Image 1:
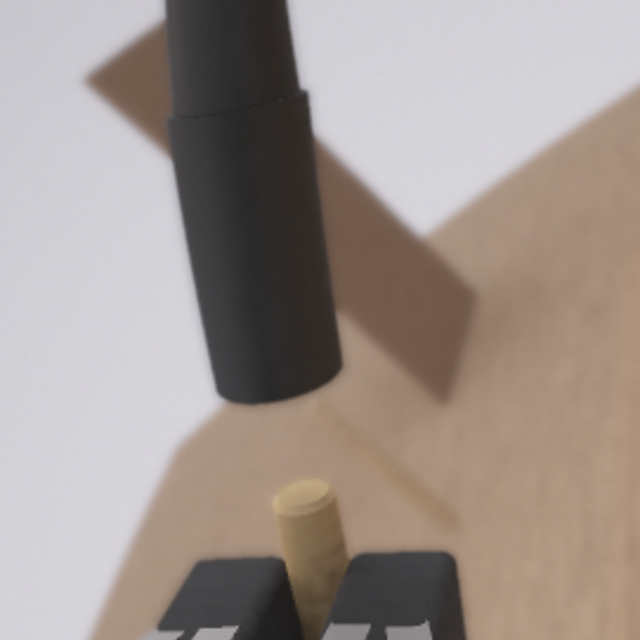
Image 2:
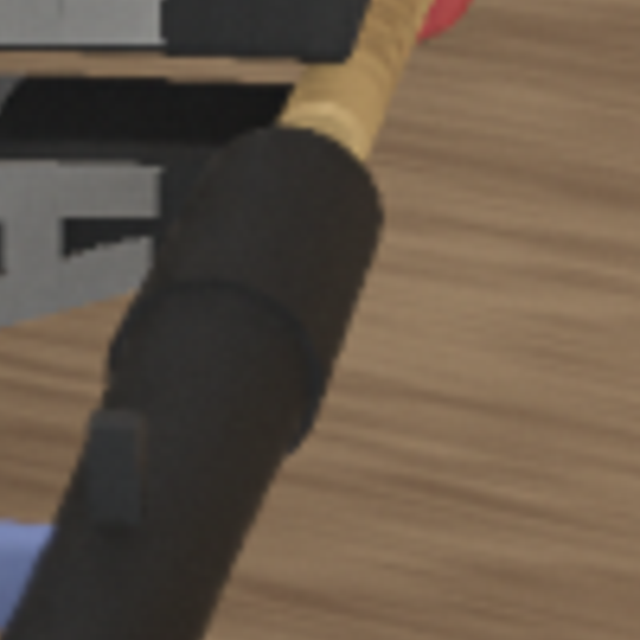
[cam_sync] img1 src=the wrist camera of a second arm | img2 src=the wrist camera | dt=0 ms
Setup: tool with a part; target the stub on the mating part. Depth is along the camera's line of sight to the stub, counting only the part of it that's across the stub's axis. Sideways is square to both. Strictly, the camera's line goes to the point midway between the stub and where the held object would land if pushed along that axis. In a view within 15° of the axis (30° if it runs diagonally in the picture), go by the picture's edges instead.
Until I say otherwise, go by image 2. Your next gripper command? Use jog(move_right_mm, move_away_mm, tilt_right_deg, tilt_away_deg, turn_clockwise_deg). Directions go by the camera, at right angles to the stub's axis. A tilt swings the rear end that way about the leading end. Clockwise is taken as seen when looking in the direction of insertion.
jog(0.0, 0.0, 0, 0, 0)
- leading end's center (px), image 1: (280, 378)
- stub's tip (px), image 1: (302, 492)
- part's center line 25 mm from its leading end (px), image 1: (232, 61)
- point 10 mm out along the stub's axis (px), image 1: (280, 382)
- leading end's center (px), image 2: (288, 213)
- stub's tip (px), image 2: (317, 149)
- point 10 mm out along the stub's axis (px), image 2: (289, 211)
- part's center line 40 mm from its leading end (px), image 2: (134, 563)
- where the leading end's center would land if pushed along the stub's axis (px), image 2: (317, 149)
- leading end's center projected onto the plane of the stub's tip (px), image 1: (302, 492)
